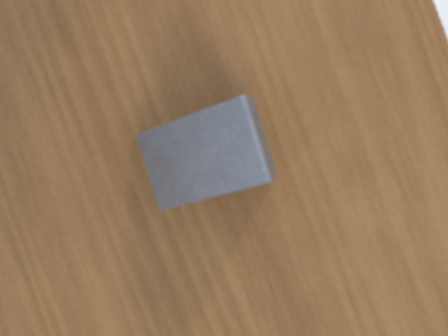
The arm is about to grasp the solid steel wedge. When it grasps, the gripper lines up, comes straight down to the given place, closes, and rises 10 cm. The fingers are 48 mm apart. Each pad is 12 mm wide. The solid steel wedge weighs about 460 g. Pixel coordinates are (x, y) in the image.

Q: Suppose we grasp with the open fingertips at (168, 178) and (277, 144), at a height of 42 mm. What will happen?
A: It swings in the fingers, since they grip too far from its center of mass.
